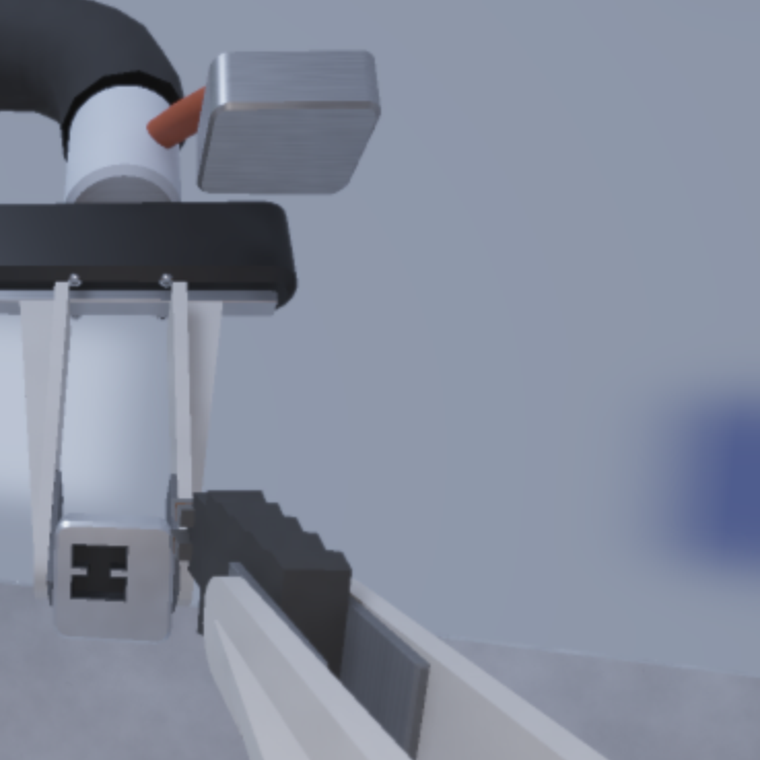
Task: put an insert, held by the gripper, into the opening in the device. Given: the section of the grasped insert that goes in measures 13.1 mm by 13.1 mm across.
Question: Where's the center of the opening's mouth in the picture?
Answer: (99, 572)
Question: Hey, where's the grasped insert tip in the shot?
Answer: (194, 522)
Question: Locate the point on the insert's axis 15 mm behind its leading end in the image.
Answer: (210, 541)
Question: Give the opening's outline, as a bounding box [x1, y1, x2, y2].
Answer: [72, 545, 126, 600]
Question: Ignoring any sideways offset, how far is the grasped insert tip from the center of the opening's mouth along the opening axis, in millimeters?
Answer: Hard to tell from nearly end-on: about 0 to 18 mm. A look from the side would help.
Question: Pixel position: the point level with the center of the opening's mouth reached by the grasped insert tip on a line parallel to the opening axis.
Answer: (190, 516)
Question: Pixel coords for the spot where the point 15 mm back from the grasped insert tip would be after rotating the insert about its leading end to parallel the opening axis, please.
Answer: (202, 532)
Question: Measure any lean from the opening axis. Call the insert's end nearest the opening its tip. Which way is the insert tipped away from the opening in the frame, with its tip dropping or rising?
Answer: rising
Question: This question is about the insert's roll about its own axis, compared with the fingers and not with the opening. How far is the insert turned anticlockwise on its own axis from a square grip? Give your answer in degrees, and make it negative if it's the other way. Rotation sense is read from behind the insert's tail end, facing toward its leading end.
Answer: 0
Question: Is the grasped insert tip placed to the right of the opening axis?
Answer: Yes
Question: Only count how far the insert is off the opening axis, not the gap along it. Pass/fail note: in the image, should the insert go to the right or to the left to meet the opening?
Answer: To the left
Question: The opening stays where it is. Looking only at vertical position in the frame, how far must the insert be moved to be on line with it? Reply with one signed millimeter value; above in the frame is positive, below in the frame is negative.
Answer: -16.4 mm
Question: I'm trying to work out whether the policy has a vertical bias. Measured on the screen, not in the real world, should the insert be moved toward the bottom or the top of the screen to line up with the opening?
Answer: Bottom
